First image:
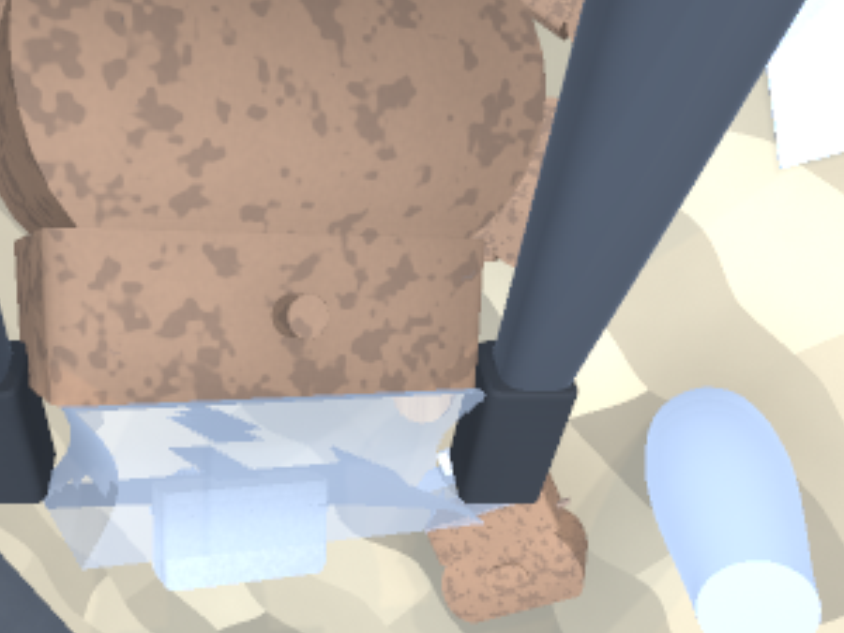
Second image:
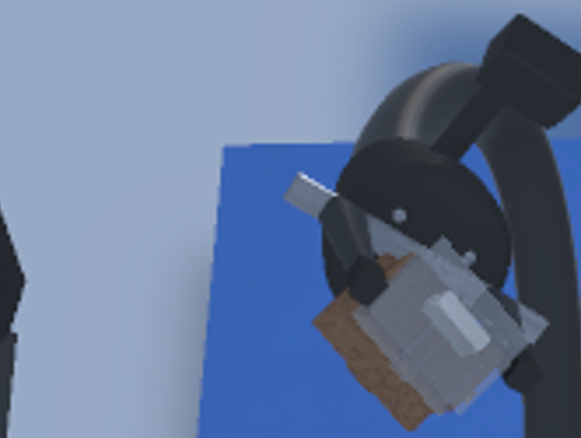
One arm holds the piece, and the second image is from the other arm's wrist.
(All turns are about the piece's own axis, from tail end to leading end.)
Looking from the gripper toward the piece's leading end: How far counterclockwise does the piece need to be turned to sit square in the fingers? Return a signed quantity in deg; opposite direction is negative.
-21
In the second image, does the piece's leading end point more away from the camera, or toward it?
Toward
